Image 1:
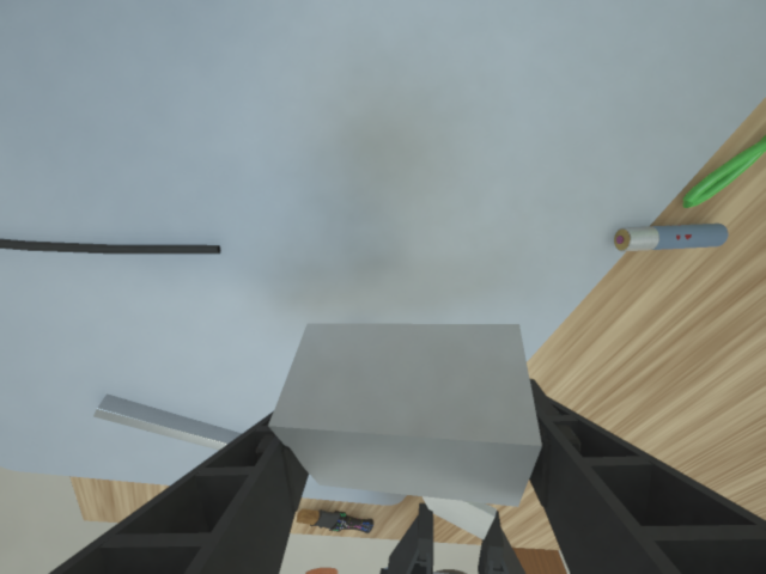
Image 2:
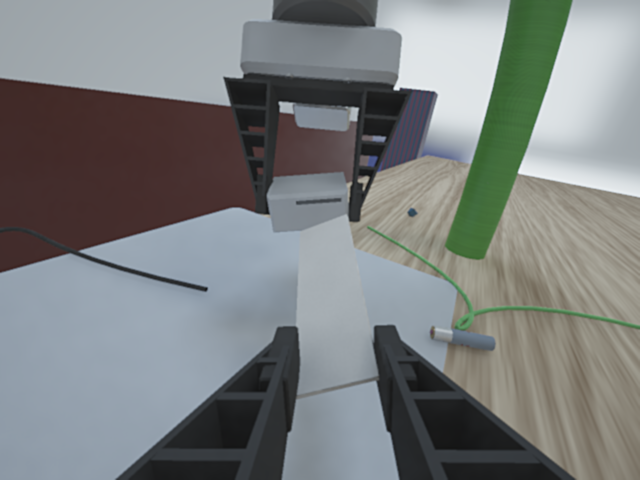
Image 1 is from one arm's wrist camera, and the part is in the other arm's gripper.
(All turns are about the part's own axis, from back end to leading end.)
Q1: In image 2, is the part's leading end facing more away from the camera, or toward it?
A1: Away
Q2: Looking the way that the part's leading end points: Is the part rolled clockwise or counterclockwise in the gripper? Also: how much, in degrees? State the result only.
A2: 20° counterclockwise
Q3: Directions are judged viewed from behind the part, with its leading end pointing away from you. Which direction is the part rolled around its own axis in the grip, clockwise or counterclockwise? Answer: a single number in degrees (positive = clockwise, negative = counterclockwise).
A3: -20
